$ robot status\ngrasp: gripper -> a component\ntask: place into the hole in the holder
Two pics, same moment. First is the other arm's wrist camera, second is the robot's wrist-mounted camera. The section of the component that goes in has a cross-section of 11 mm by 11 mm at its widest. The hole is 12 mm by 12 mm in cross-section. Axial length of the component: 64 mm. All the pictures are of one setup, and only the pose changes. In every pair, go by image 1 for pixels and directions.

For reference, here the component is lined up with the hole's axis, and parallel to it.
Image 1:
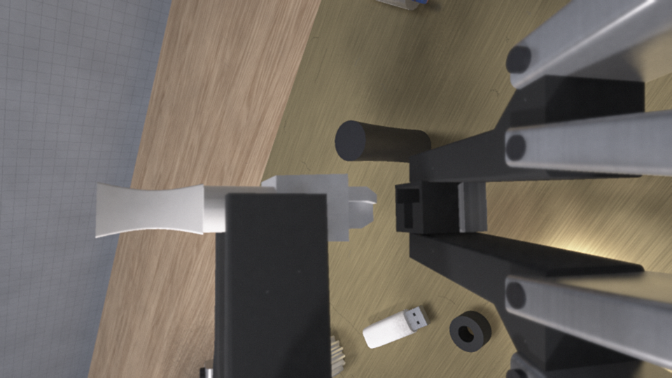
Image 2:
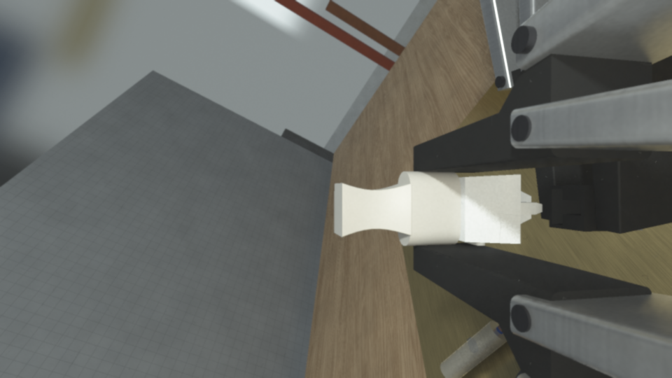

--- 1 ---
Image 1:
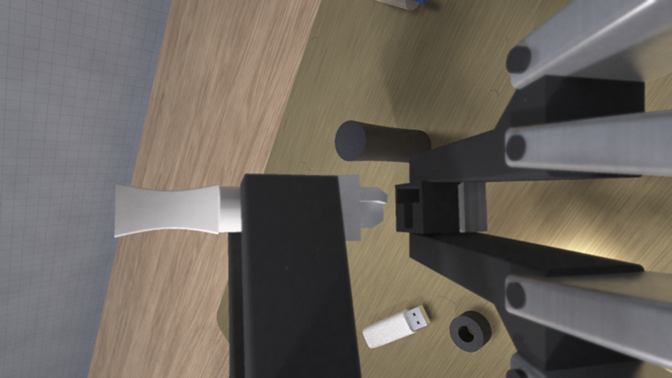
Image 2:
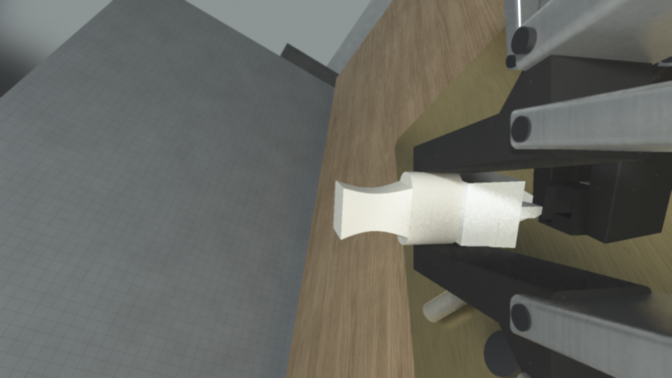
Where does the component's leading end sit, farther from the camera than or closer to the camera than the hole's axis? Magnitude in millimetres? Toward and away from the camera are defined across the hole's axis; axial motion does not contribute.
Farther, 0.1 mm
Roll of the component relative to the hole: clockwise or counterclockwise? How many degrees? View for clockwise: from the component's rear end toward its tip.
0°
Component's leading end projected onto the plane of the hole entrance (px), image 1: [407, 207]
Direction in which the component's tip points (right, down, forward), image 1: [0.93, 0.01, 0.36]
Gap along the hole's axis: 8.7 mm

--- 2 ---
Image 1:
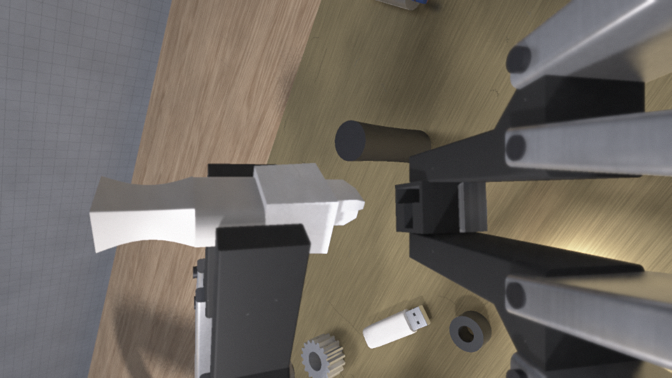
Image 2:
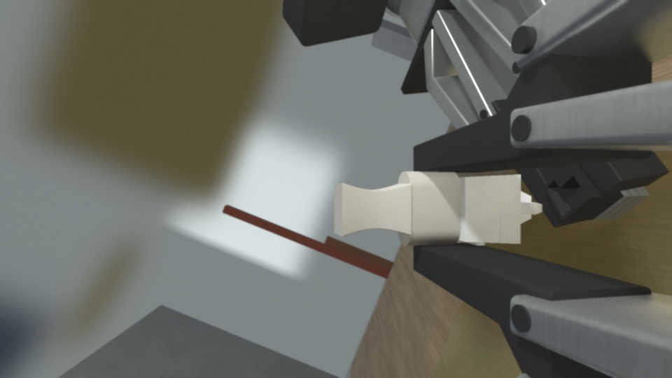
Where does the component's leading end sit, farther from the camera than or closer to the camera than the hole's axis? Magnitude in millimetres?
Farther, 5.2 mm
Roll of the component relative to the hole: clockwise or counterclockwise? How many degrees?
Clockwise, 36°
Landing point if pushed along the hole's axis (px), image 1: [398, 205]
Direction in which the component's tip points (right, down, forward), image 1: [0.93, -0.01, 0.38]
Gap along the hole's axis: 13.8 mm

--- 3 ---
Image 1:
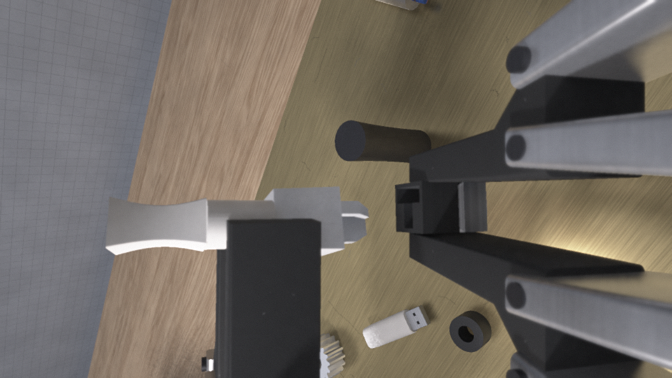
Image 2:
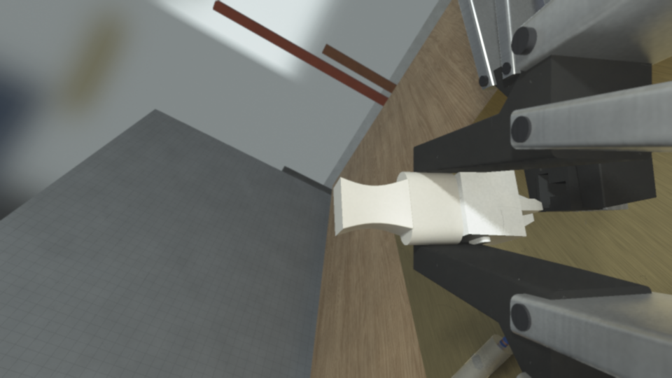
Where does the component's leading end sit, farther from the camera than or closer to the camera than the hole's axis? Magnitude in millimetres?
Farther, 6.7 mm
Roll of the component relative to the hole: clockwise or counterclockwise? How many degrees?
Counterclockwise, 11°
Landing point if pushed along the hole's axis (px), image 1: [396, 222]
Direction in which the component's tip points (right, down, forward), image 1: [0.93, 0.02, 0.38]
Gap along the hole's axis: 11.1 mm

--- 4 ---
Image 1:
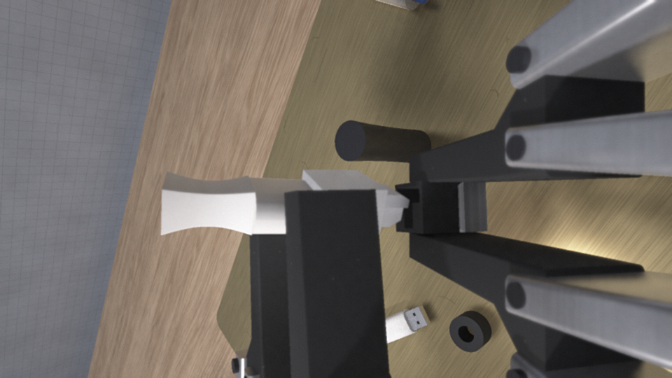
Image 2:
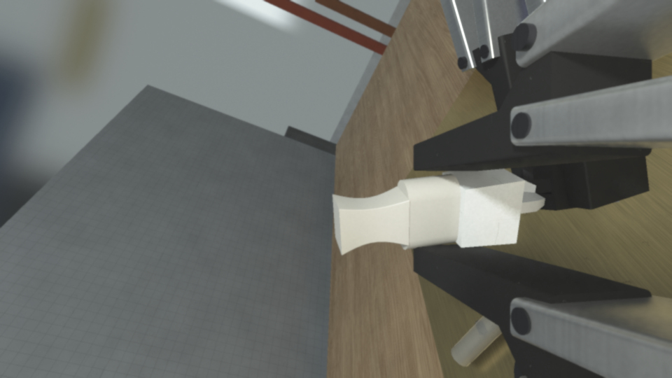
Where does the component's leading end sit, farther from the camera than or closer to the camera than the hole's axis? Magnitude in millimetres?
Farther, 3.4 mm
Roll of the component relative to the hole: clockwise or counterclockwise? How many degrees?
Clockwise, 21°
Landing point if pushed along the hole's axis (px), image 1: [401, 207]
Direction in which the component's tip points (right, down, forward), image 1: [0.94, 0.04, 0.35]
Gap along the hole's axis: 0.3 mm
